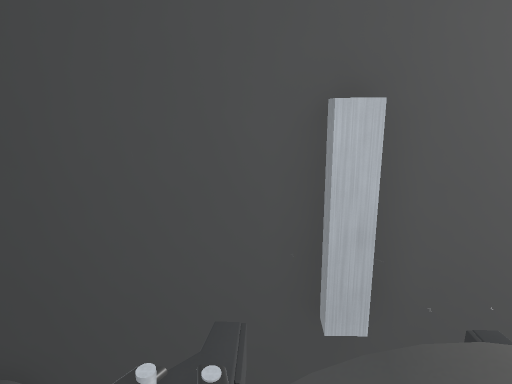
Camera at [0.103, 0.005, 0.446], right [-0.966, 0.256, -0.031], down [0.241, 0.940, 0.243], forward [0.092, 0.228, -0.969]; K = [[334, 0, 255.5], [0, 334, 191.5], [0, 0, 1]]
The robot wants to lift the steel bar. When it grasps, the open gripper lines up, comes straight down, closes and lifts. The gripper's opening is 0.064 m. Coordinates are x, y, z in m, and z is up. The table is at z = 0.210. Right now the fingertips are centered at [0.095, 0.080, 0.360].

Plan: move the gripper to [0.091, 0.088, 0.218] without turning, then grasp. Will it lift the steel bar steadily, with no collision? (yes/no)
no
